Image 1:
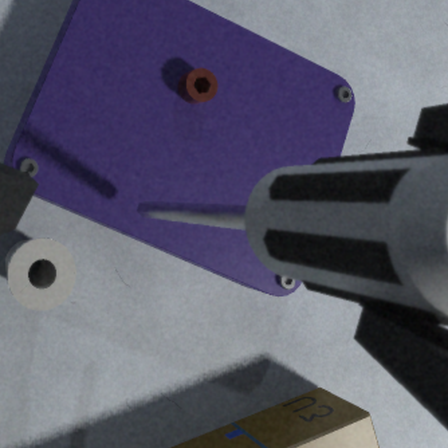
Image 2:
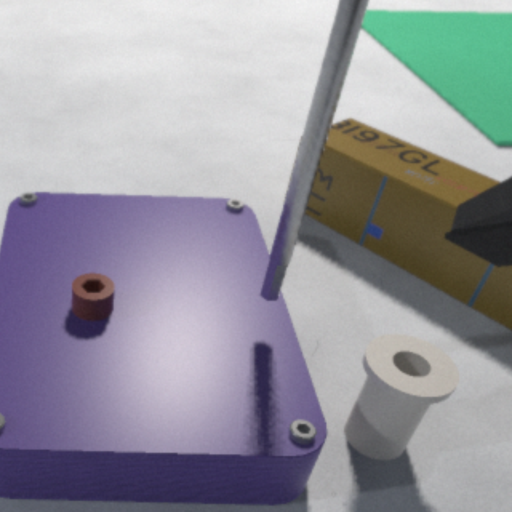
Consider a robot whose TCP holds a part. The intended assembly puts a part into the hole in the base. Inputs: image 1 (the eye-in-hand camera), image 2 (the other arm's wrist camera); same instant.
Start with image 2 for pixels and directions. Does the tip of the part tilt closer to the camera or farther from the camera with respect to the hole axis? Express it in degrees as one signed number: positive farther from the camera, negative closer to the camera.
1.9
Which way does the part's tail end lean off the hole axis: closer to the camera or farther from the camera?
Closer
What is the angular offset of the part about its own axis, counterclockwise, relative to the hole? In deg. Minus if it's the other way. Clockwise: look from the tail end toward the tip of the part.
5.1
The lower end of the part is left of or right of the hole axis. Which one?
Right
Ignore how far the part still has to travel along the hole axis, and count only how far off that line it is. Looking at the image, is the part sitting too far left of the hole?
No
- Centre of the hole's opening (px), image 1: (202, 84)
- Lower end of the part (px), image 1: (144, 209)
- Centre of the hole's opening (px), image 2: (93, 286)
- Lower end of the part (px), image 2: (269, 295)
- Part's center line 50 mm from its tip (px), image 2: (336, 63)
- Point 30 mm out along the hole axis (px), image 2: (97, 162)
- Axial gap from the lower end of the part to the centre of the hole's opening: 1.7 mm
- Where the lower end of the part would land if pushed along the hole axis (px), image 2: (267, 301)
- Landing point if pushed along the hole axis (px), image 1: (142, 208)
